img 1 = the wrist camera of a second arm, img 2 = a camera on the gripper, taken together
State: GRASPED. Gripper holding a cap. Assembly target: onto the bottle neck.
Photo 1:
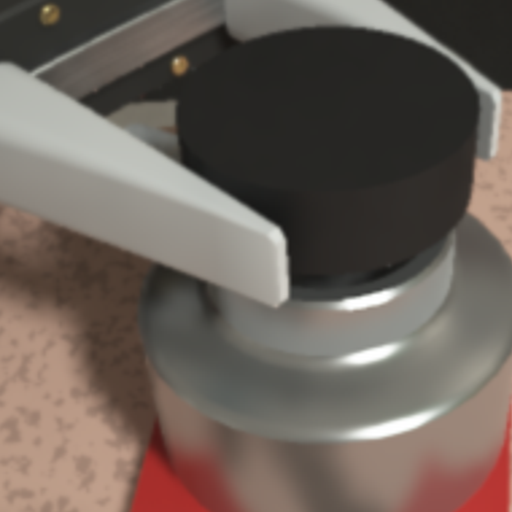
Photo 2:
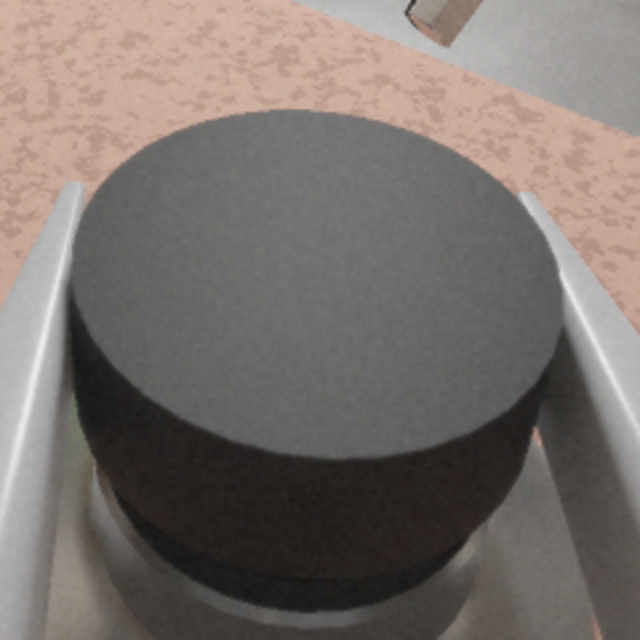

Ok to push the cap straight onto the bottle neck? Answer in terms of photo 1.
Yes. It's lined up and straight, so push it straight on.
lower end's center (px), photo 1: [328, 180]
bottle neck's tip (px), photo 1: [327, 217]
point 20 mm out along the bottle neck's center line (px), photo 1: [325, 141]
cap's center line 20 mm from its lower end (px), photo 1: [327, 99]
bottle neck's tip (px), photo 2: [297, 426]
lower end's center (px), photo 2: [303, 368]
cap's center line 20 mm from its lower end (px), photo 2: [317, 253]
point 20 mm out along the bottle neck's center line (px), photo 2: [310, 318]
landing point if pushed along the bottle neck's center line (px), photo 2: [297, 423]
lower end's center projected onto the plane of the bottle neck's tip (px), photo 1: [329, 218]

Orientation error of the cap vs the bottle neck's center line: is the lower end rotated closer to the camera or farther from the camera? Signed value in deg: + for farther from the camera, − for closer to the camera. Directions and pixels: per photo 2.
0

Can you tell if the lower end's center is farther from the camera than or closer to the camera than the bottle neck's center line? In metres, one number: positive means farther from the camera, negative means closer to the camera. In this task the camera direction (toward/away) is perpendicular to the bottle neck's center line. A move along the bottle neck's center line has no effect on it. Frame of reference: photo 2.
0.001
